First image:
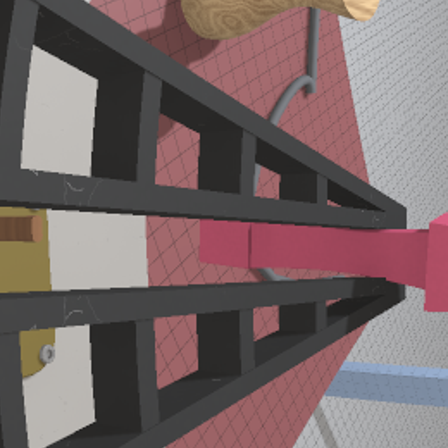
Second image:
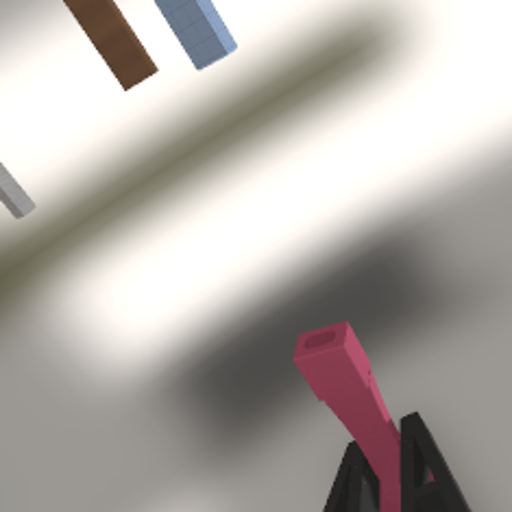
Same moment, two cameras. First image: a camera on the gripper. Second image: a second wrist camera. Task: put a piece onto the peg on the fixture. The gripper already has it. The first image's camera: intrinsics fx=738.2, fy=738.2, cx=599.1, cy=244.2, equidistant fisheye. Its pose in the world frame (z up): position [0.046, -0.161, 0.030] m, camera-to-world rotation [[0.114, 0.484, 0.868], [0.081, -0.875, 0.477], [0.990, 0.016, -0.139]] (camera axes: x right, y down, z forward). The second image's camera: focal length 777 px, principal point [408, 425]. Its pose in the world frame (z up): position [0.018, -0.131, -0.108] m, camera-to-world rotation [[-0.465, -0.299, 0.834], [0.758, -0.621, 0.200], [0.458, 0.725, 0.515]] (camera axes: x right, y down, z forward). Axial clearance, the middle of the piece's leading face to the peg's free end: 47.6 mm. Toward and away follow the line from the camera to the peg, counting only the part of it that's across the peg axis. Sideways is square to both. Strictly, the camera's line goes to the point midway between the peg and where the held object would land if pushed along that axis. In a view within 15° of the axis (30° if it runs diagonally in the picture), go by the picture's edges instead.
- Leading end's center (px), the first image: [208, 232]
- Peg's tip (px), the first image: [37, 228]
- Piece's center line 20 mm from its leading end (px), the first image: [305, 244]
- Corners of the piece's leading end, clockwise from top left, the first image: [199, 208], [218, 203], [217, 255], [198, 262]
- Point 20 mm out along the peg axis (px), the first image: [95, 229]
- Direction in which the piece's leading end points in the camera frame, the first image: [-0.99, -0.11, -0.01]
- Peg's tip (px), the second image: [142, 80]
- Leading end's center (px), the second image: [319, 339]
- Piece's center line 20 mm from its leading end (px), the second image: [366, 417]
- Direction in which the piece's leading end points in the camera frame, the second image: [-0.36, -0.67, -0.65]
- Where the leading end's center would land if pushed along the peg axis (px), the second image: [146, 77]
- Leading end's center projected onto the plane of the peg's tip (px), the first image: [48, 230]

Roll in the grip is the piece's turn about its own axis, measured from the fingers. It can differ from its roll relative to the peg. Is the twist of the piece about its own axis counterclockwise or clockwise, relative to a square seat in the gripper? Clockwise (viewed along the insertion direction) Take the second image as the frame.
Counterclockwise

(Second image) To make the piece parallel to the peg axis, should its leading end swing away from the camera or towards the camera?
Away

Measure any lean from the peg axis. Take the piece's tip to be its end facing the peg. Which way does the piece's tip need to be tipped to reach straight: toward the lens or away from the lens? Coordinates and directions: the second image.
Away from the lens, by 10°.

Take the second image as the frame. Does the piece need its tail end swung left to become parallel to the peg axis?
No

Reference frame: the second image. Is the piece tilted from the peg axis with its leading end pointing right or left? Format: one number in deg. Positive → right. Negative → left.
+2

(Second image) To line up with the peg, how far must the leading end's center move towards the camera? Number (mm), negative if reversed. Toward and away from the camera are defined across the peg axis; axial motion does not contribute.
+3

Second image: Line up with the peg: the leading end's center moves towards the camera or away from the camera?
Towards

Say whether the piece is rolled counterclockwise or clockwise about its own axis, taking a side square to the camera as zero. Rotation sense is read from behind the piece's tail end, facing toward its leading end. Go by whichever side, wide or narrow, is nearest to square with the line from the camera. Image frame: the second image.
Counterclockwise

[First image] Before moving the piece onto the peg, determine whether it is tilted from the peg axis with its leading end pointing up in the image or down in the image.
Up

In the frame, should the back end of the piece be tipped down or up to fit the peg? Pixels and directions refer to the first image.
up
